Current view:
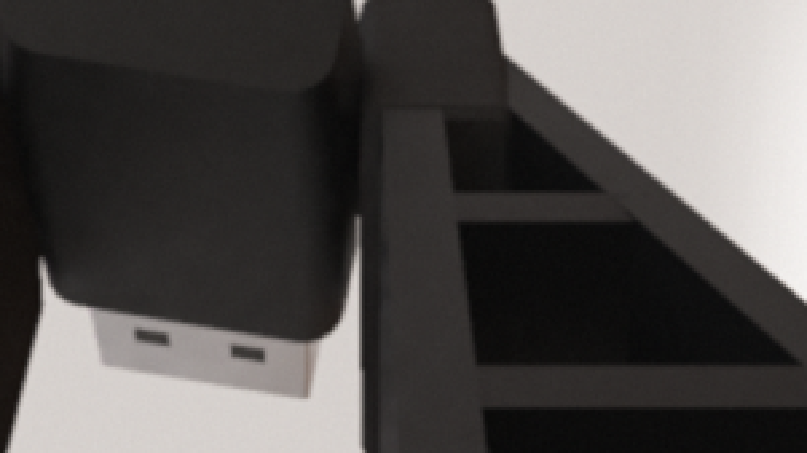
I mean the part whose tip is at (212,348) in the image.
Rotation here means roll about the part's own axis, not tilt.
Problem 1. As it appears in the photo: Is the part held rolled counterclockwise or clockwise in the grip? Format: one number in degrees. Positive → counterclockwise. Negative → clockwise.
-10

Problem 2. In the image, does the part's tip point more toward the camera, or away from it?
Away

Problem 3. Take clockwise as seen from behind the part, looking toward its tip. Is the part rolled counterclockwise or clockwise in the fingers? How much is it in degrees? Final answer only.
Clockwise, 10°

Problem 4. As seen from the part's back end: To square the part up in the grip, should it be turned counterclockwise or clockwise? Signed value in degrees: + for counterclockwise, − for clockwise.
10
